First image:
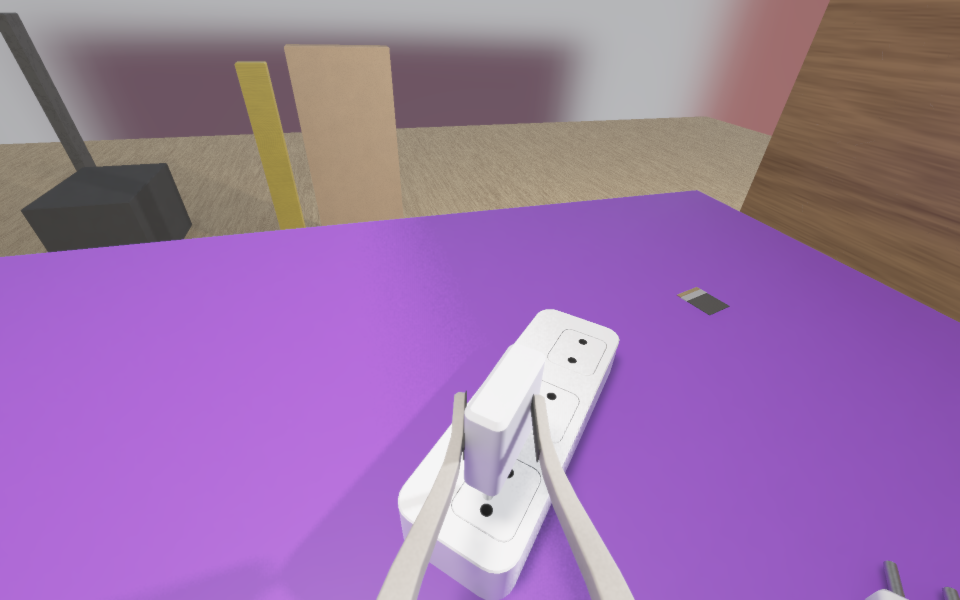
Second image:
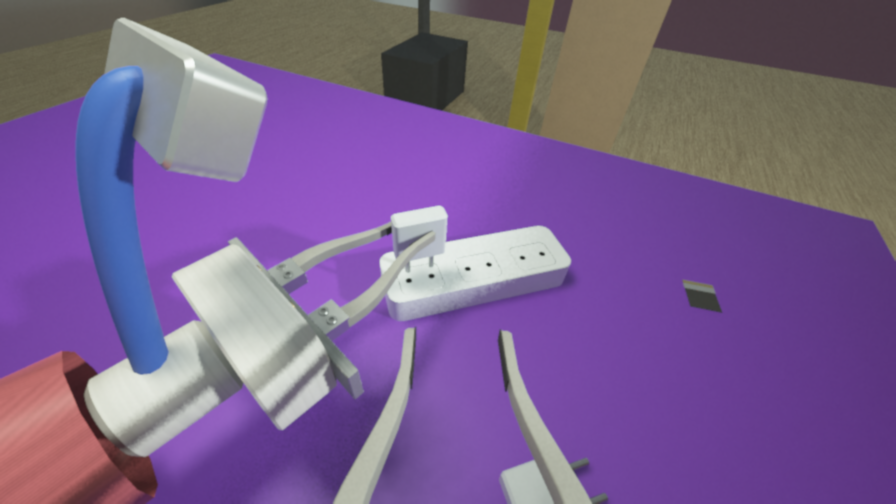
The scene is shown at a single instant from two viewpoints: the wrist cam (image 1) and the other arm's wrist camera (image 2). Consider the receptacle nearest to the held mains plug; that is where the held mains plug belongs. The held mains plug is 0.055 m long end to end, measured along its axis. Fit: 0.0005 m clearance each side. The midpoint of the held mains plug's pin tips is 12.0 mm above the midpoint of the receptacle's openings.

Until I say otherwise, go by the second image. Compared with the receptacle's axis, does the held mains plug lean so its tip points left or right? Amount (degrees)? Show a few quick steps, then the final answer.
Tip at [419, 268]
50 mm back along its center line: [419, 220]
If it were straight, that would be at [419, 220]
The difference has a component of 0.0 px left
At about 1.45 px/mm, that's 0.0 / 1.45 = 0.0 mm
Its tail end leans asin(0.0 / 50) = 0° that way
=> 0°
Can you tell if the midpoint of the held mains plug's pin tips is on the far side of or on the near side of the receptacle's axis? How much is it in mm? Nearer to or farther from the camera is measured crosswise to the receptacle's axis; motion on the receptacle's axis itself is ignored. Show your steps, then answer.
The second image: tip at [419, 268], receptacle at [420, 278]
The first image: tip at [498, 475], receptacle at [497, 490]
Let g be the gap along the axis, d the offset away from the second image's camera, and s the offset to the right in the second image
s ≈ -0.5 mm
In the second image it looks 7.6 mm out along the axis: 0.64 g + 0.76 d = 7.6
In the first image it looks -0.2 mm across the axis (right is positive): -0.8 d + 0.6 s = -0.2
Solving: g = 12.0 mm, d = -0.1 mm
=> Near side, 0.1 mm
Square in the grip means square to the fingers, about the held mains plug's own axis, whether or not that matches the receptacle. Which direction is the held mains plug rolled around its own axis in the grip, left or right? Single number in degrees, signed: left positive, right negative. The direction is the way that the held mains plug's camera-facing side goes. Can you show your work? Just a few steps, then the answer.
Across its tip, its midline runs from [405, 271] to [433, 265]
Square in the fingers, that would run from [408, 276] to [430, 261]
So it's rolled about 27° left
=> 27
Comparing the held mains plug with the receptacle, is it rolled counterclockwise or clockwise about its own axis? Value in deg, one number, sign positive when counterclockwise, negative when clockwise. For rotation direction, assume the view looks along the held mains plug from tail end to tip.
2
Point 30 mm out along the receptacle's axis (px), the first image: [502, 447]
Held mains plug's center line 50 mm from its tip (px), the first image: [507, 390]
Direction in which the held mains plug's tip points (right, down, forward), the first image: [-0.03, 0.81, 0.58]
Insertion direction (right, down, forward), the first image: [-0.03, 0.81, 0.58]
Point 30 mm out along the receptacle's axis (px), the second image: [420, 252]
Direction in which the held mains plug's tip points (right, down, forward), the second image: [-0.04, 0.71, 0.70]
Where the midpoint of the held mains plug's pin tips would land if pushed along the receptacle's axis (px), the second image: [419, 278]
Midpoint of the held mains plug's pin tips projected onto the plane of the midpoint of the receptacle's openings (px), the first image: [496, 491]
